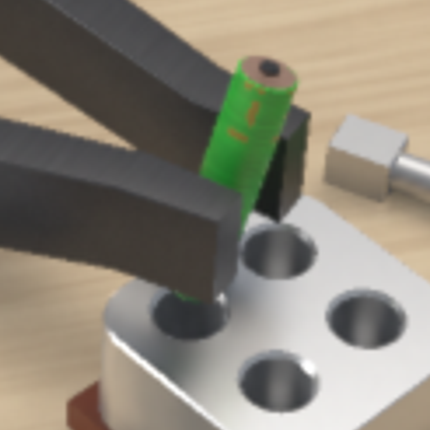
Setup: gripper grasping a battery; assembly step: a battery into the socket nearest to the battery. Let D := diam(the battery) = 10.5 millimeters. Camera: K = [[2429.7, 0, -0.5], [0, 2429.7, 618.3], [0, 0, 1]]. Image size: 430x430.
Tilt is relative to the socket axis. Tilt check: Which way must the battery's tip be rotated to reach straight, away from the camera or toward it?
The tip must be rotated 12° away from the camera.
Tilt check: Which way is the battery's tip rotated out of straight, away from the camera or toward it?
The tip is rotated 12° toward the camera.
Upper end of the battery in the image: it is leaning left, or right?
right
